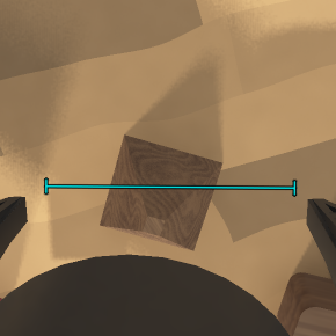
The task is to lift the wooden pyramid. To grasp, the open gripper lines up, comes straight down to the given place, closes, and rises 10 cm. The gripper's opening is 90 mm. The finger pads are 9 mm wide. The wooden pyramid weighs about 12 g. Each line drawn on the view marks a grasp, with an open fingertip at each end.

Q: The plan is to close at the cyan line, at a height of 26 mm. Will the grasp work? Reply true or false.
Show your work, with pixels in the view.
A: Open fingertips: (46, 186) and (294, 187)
Way in: clear.
Between the pads: nothing. They close 5 mm to the side of it.
Answer: false
